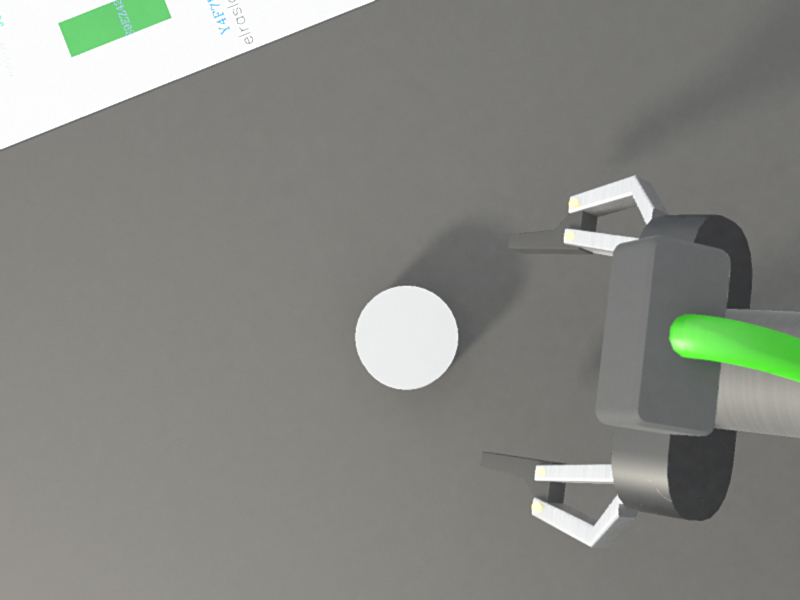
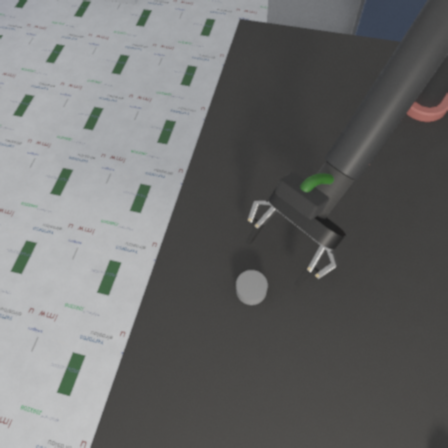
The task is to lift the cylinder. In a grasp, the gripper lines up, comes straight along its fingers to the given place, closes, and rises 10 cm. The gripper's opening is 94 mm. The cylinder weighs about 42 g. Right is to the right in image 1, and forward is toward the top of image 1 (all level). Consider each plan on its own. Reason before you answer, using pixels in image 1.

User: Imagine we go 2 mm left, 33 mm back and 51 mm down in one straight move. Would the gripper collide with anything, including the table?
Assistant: Path of the gripper's tip: [503, 350] to [492, 423]
Height above the table: 36 mm to -14 mm
After 39 mm, a finger hits the table at [517, 292].
Answer: Yes

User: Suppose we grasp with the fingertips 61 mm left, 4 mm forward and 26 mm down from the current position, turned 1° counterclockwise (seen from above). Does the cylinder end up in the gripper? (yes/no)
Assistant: Open fingertips: [361, 443] and [384, 251]
Their height above the table: 10 mm
Way in: clear.
The fingers overlap it by 31 mm from their tips.
Width at the pads: 48 mm
Once gripped, the pads press on it head-on.
Weight: about 42 g
Center of mass: [406, 338]
The pads can hold that.
Answer: yes

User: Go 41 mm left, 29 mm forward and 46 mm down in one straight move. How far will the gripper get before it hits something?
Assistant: Path of the gripper's tip: [503, 350] to [413, 298]
Height above the table: 36 mm to -10 mm
After 48 mm, a finger hits the table at [460, 210].
Answer: About 48 mm
